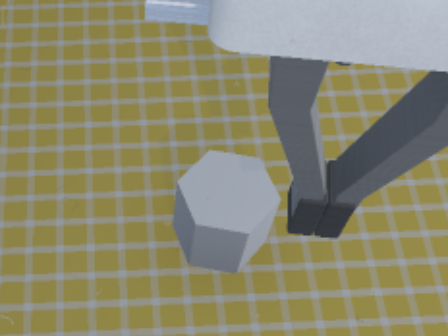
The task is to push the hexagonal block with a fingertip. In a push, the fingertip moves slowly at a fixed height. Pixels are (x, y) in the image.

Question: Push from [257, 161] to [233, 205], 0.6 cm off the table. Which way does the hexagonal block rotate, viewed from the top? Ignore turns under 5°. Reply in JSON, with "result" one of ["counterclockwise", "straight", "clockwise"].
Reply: {"result": "straight"}
